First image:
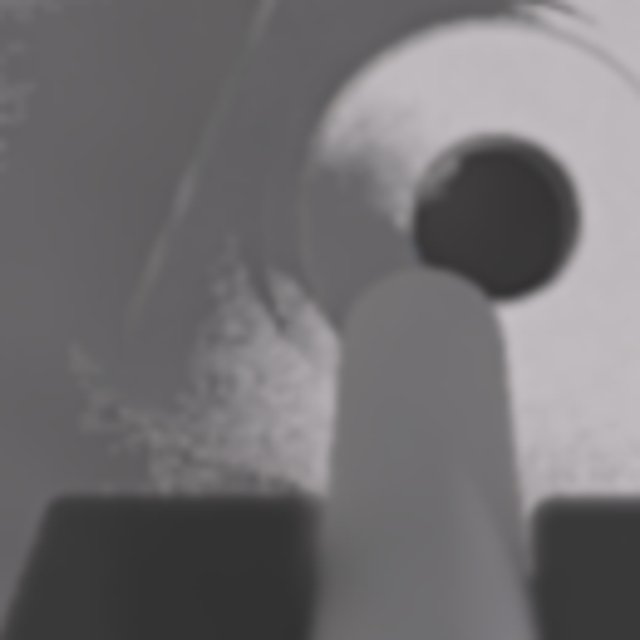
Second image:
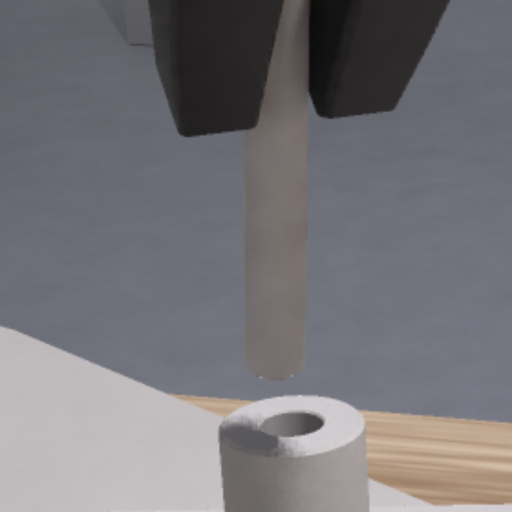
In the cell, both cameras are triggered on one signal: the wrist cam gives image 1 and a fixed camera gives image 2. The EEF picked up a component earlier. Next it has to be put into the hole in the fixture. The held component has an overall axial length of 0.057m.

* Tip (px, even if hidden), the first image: [423, 346]
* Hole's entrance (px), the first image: [495, 217]
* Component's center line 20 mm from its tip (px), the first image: [423, 497]
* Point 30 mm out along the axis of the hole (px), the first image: [514, 196]
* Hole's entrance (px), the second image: [291, 422]
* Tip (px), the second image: [275, 367]
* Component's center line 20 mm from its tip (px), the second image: [275, 187]
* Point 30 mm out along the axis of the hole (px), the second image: [272, 136]
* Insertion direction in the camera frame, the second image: [0.00, 0.92, 0.39]
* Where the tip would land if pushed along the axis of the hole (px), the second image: [280, 445]
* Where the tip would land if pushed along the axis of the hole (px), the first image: [423, 343]
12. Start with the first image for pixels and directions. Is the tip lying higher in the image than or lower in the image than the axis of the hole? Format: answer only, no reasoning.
Lower
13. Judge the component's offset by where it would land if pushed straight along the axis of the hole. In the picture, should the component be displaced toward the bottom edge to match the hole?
No
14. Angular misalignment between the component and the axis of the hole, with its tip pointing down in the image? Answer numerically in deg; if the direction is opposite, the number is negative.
-12.2
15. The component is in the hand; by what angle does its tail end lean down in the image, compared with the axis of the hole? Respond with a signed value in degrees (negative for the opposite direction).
12.2
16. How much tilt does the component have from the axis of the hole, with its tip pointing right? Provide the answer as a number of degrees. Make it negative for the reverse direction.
0.0
